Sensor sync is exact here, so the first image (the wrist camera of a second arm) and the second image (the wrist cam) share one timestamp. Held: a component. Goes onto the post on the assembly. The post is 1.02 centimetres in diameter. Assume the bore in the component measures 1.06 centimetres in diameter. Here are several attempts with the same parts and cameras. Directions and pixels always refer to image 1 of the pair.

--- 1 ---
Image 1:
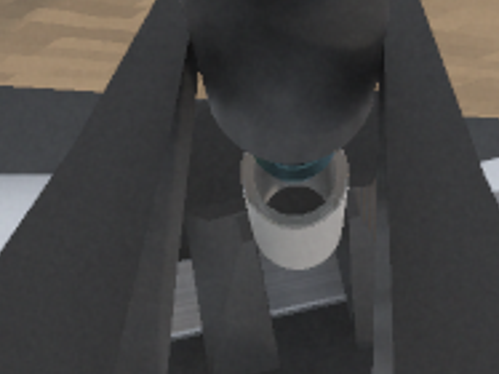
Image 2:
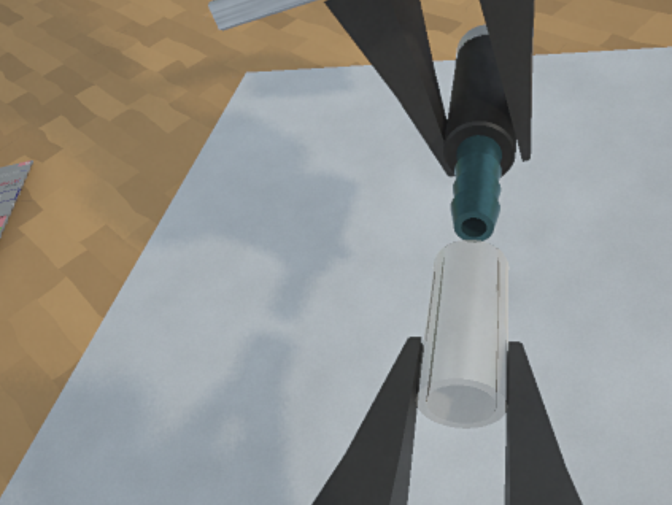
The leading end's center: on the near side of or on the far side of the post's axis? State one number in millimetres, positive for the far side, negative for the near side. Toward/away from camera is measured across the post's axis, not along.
0

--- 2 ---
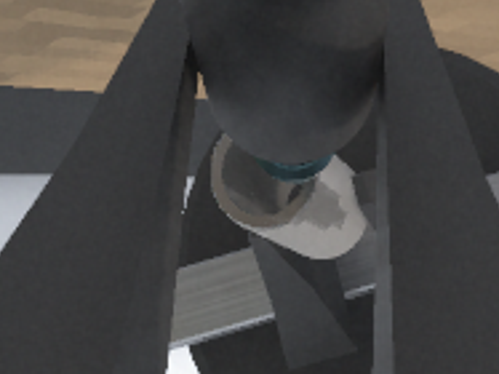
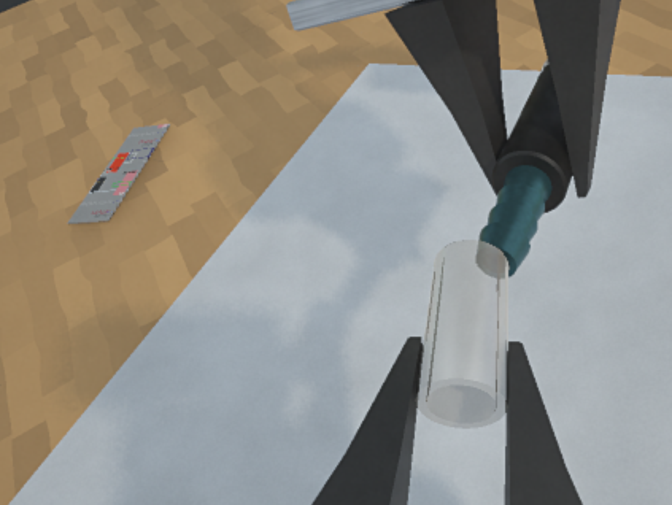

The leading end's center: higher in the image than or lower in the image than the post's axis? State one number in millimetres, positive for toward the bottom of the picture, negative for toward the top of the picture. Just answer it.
+2
